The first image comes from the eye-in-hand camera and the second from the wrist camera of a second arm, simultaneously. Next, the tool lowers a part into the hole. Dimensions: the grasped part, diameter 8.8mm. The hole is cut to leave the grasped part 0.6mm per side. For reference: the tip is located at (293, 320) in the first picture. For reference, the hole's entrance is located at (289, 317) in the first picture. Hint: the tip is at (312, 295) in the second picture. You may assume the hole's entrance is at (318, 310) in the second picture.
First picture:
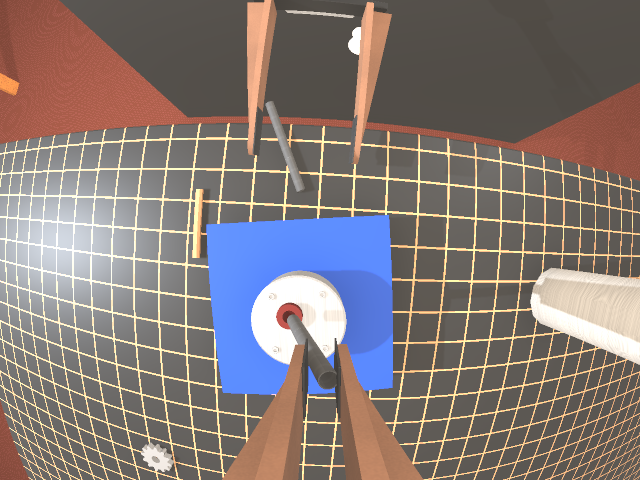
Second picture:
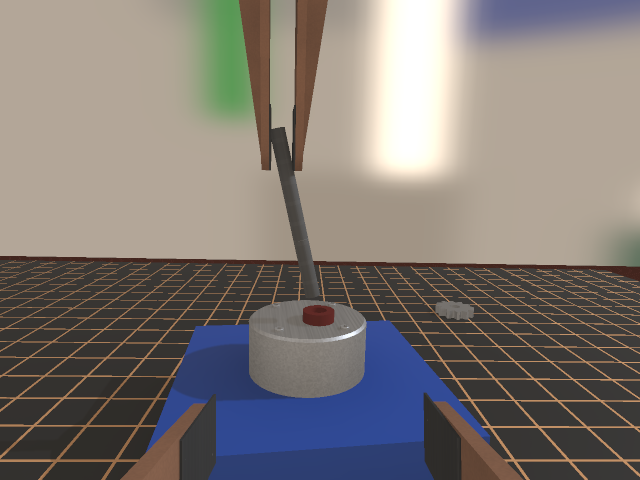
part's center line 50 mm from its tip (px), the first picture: (306, 343)
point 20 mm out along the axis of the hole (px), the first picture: (286, 324)
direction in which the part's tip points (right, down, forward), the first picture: [-0.23, 0.04, 0.97]
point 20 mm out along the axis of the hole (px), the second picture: (319, 277)
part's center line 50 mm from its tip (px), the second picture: (295, 213)
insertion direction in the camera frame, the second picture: [-0.02, 0.99, 0.16]
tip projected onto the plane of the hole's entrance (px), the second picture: (312, 310)
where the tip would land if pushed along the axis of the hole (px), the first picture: (294, 317)

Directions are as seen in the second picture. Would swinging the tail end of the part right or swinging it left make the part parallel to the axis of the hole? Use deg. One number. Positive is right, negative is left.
13

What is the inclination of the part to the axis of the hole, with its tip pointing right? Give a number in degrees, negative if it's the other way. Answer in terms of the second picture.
13

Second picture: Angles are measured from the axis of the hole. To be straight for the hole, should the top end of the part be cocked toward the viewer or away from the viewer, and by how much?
Away from the viewer, 2°

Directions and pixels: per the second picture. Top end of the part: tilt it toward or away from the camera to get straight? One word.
away

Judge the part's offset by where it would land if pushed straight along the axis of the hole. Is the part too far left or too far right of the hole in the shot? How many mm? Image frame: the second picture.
Left, 3.7 mm

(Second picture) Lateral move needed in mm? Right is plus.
3.7 mm
